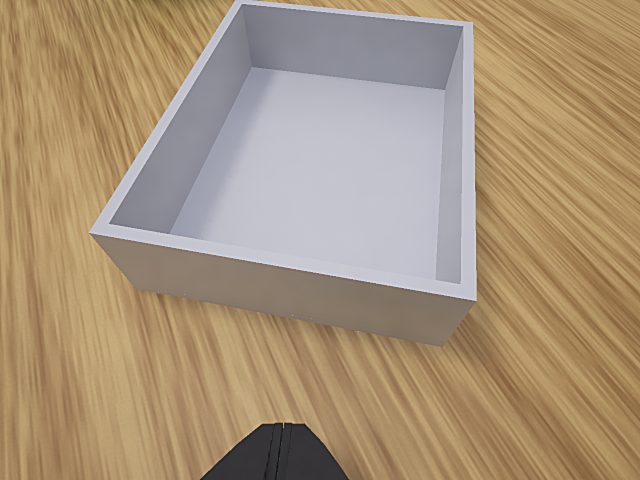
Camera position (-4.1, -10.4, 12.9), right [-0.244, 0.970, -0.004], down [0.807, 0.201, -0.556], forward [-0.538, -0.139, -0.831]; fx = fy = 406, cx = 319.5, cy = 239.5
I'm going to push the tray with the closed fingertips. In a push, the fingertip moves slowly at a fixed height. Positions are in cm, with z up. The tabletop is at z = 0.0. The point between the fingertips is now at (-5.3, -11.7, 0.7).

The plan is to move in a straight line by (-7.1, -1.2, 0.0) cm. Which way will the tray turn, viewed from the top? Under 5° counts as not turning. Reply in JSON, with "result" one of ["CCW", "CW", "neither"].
{"result": "neither"}
